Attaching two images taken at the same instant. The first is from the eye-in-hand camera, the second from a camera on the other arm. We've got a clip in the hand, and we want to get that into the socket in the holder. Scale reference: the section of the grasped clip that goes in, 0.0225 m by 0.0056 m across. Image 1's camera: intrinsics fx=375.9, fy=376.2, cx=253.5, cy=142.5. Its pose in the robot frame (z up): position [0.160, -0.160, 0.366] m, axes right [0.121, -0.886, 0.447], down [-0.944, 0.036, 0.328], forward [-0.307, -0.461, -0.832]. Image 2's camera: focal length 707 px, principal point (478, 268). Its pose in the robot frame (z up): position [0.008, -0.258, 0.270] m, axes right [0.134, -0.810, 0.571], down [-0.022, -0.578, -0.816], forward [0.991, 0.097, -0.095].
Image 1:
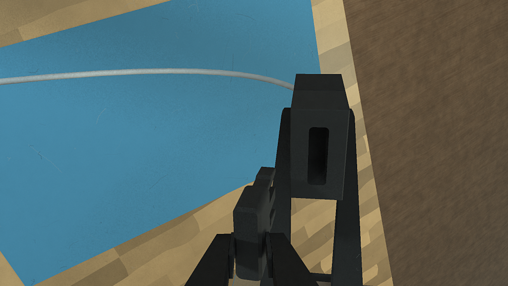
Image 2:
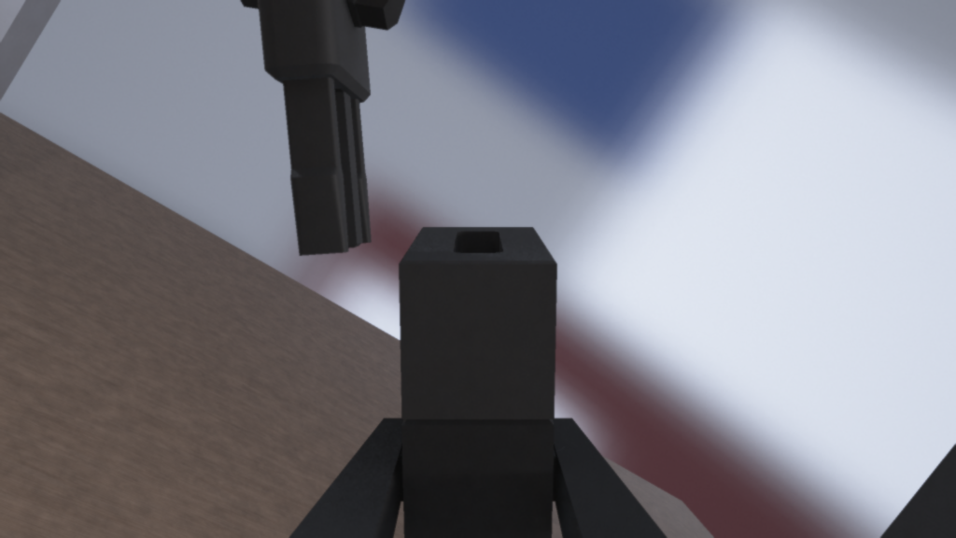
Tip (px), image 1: (268, 190)
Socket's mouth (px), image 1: (317, 157)
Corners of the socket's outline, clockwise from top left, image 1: (309, 127), (329, 127), (326, 185), (307, 184)
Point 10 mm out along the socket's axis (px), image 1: (318, 170)
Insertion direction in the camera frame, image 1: [0.14, -0.43, 0.89]
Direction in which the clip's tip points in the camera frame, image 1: [0.21, -0.36, 0.91]
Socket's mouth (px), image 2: (477, 240)
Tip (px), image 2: (339, 248)
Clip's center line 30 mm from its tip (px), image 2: (318, 15)
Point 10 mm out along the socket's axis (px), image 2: (477, 175)
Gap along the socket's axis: 1.1 mm
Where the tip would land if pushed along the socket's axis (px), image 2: (339, 256)
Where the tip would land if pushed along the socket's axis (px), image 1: (268, 189)

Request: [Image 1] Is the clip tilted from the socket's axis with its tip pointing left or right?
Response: Right

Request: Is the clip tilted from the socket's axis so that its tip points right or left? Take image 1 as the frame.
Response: Right

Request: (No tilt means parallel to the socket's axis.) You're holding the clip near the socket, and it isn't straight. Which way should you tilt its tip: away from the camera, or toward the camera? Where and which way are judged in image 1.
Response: toward

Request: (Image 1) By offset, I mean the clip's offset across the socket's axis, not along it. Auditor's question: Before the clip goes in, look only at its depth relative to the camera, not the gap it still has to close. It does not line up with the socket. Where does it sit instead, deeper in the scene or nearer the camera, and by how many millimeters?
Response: Deeper in the scene, 16.2 mm

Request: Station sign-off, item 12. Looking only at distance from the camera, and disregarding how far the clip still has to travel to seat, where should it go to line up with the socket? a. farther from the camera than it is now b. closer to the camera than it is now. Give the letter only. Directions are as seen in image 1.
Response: b
